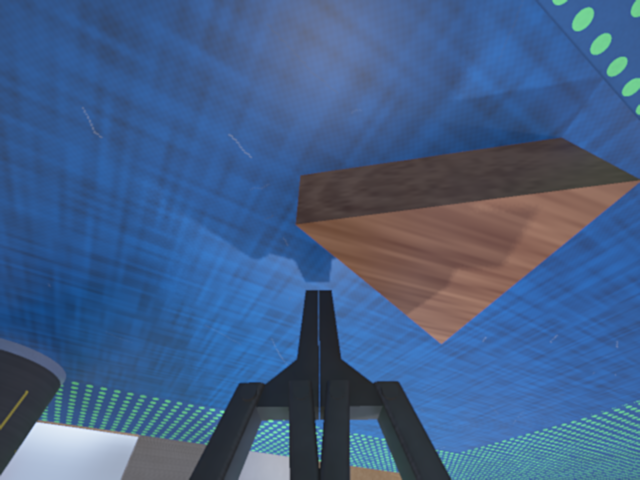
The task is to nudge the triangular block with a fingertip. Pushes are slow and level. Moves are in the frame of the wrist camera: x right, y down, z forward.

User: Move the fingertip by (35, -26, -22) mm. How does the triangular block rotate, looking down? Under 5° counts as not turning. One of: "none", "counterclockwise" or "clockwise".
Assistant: none
